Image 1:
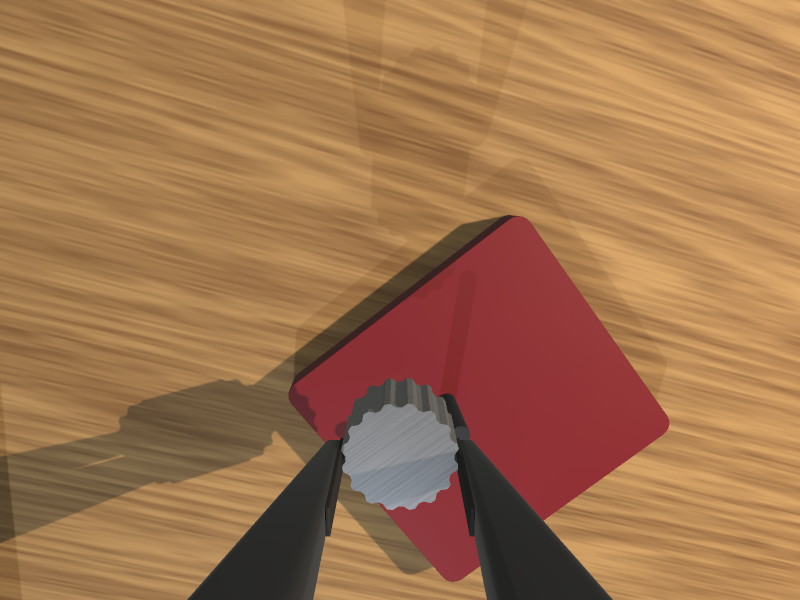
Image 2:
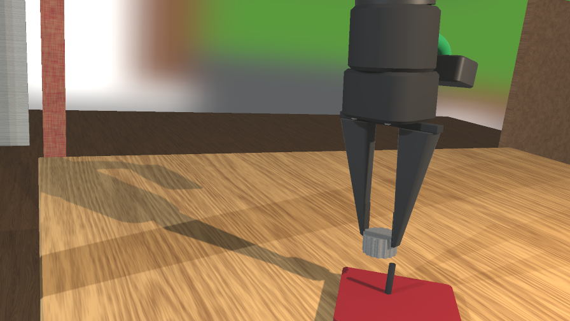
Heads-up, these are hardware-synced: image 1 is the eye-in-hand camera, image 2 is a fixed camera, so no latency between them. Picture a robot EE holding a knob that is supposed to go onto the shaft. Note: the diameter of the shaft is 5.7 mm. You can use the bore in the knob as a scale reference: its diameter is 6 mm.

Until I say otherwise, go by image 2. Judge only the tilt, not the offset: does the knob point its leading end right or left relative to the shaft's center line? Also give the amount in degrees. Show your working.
Leading end at [379, 251]
10 mm back along its center line: [380, 241]
If it were straight, that would be at [380, 241]
The difference has a component of 0.9 px left
At about 1.16 px/mm, that's 0.9 / 1.16 = 0.8 mm
Its rear end leans asin(0.8 / 10) = 5° that way, so its leading end points right
Answer: right, 5°
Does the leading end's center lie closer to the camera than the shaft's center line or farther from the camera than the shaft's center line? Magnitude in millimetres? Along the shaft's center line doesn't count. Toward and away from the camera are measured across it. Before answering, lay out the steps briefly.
Image 2: leading end at [379, 251], shaft at [392, 264]
Image 1: leading end at [400, 427], shaft at [460, 435]
Let g be the gap along the axis, d the offset away from image 2's camera, and s the offset to the right in image 2
s ≈ -12.6 mm
In image 2 it looks 8.4 mm out along the axis: 0.91 g + 0.41 d + 0.01 s = 8.4
In image 1 it looks -8.2 mm out along the axis: 0.45 g - 0.87 d - 0.2 s = -8.2
Solving: g = 3.1 mm, d = 13.9 mm
Answer: farther, 13.9 mm
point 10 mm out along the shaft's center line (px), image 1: [466, 450]
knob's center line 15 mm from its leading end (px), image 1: [400, 453]
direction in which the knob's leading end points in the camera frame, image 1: [0.00, -0.23, 0.97]
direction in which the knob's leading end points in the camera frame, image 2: [-0.02, 0.97, 0.23]
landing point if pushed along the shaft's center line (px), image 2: [378, 254]
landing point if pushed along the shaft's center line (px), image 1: [399, 422]
